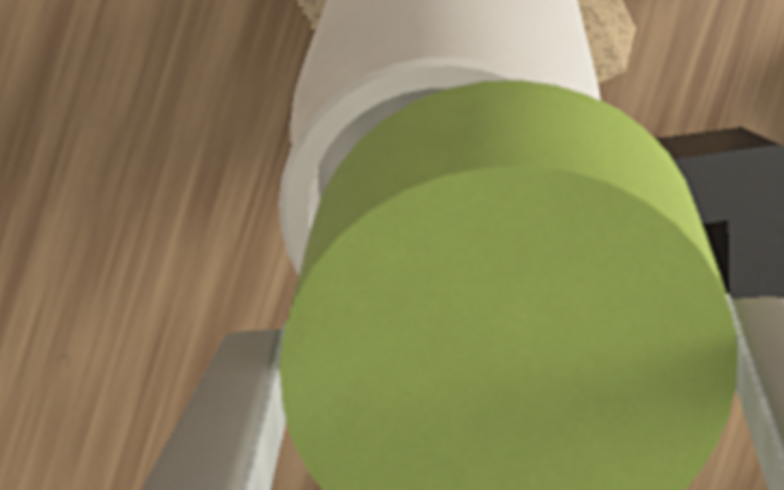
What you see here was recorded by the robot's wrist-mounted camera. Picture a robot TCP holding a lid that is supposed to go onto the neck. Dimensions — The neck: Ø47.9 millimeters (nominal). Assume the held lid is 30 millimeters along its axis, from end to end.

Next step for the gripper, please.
Move the lid 9 mm to the left. Then guide it straight on.
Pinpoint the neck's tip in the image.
[444, 213]
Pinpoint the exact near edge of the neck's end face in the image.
[443, 65]
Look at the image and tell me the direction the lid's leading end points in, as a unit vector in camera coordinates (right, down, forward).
[-0.11, -0.32, 0.94]
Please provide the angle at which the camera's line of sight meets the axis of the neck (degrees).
24.6°
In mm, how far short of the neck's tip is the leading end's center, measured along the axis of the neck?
16 mm
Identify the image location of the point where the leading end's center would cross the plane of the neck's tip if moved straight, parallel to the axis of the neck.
[505, 215]
